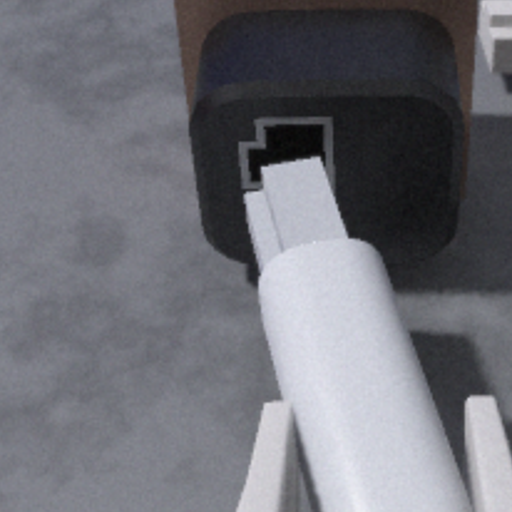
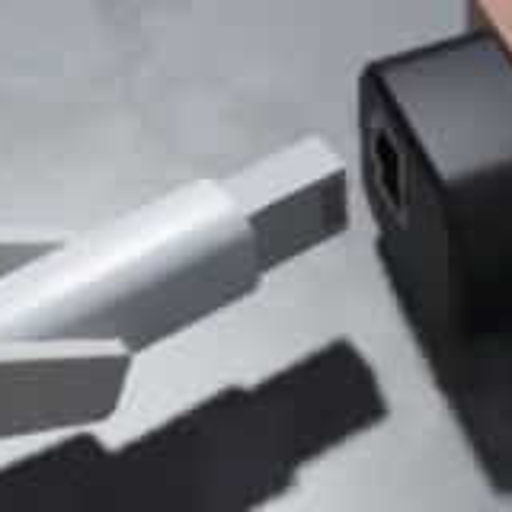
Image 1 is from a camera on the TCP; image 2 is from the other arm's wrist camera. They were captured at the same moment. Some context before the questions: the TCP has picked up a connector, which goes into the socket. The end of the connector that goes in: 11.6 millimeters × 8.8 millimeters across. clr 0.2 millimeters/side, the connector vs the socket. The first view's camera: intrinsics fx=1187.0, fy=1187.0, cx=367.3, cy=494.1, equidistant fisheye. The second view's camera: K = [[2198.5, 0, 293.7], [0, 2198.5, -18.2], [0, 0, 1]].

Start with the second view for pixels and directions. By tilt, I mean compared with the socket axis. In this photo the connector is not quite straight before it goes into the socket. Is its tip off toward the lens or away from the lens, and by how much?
Away from the lens, 9°
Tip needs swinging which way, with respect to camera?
Toward the camera.
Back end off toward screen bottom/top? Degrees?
Toward screen bottom, 9°
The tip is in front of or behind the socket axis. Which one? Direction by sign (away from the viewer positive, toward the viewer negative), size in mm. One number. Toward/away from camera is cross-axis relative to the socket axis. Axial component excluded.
-0.7
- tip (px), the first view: (293, 200)
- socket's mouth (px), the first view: (296, 163)
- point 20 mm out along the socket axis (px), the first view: (290, 280)
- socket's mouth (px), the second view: (390, 169)
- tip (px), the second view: (333, 181)
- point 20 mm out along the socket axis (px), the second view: (242, 214)
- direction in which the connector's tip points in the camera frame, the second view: [0.84, -0.39, 0.39]
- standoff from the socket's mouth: 7.8 mm
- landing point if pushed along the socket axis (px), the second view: (390, 164)
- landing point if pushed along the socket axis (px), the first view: (295, 157)
